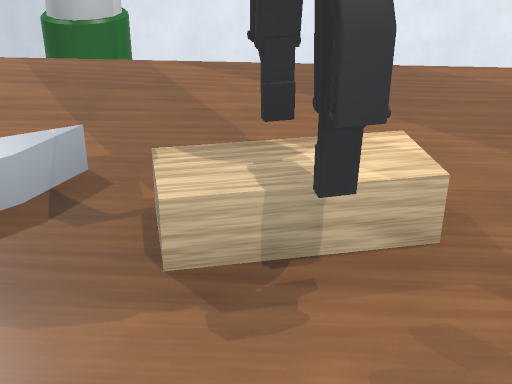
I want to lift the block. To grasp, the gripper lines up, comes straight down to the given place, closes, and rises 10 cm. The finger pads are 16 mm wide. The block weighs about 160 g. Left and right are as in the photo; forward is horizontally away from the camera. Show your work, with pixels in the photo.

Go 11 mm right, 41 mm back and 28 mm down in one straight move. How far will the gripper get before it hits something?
Path of the gripper's tip: (302, 150) to (332, 247)
Height above the table: 43 mm to 15 mm
After 12 mm, a finger hits the block at (270, 140).
Answer: About 12 mm
